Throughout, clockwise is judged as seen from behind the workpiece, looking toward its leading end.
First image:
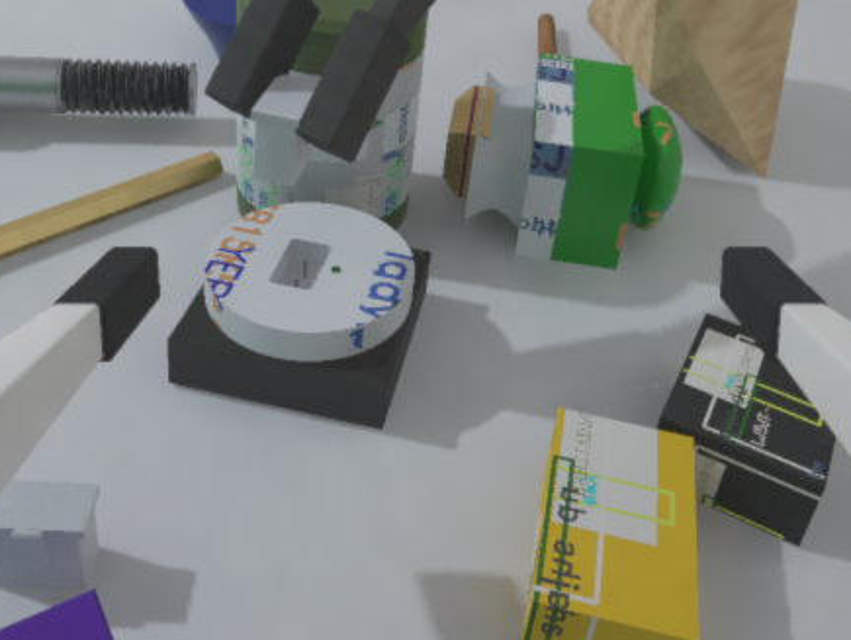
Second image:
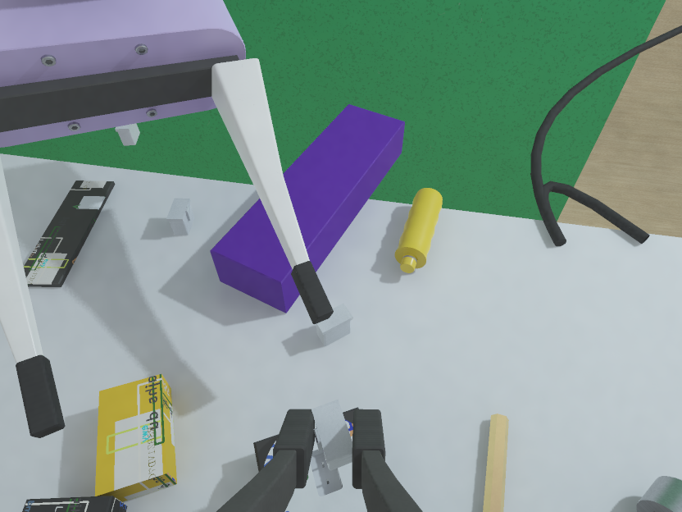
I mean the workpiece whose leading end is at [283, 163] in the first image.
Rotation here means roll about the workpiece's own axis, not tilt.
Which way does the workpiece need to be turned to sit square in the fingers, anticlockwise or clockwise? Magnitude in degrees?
Clockwise, 20°
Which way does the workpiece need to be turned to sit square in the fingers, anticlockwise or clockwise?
Clockwise
